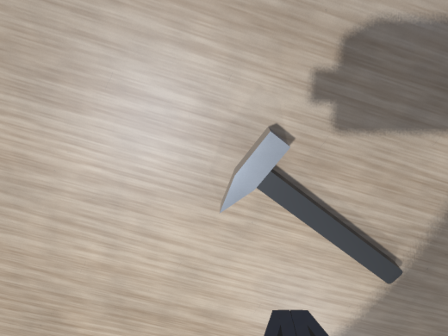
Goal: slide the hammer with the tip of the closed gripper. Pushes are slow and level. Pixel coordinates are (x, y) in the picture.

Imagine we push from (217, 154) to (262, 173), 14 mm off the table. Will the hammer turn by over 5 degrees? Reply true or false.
false
